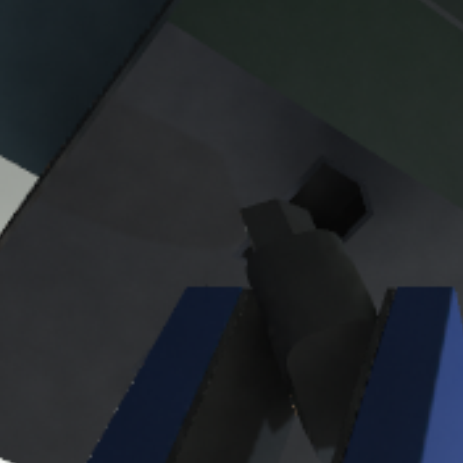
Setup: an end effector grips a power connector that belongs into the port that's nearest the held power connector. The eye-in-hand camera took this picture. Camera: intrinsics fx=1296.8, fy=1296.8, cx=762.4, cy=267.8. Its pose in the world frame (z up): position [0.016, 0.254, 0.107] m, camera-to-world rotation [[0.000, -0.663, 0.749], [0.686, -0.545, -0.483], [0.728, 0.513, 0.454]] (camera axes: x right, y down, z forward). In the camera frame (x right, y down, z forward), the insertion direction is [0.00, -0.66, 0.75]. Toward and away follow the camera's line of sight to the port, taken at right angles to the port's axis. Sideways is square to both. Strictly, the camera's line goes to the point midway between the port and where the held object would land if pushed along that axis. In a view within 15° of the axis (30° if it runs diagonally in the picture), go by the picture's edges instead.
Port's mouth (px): (309, 227)
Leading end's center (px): (290, 262)
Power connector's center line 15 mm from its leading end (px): (321, 332)
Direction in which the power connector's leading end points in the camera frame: [-0.50, -0.57, 0.66]
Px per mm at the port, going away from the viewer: 5.4
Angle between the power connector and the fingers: 29.7°
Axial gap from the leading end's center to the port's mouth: 6.9 mm
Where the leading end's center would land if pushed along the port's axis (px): (304, 229)
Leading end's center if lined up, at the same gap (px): (295, 260)

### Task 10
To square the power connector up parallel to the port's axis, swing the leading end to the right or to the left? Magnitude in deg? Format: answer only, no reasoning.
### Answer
Right, 25.4°

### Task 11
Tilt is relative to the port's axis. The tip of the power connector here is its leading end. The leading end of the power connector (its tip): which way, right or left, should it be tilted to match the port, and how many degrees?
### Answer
Right, 25.4°

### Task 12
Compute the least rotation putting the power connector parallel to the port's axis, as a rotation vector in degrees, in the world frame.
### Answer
[0, -21, 21]

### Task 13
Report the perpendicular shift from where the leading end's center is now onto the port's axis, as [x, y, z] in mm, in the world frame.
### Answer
[0.0, 0.8, 0.3]

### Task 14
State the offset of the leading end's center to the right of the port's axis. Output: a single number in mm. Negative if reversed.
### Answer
-0.5

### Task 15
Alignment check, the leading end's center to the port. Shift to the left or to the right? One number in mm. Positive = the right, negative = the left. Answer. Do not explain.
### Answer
0.5

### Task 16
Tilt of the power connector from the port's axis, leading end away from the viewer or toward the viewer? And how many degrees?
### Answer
Away, 15.9°

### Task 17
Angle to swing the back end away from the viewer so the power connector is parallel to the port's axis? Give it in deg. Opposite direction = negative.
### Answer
15.9

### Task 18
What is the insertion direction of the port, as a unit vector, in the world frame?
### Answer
[1.00, 0.00, 0.00]

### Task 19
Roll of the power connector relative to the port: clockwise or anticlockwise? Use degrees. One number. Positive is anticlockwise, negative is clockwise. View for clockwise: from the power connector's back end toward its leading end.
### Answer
43.3
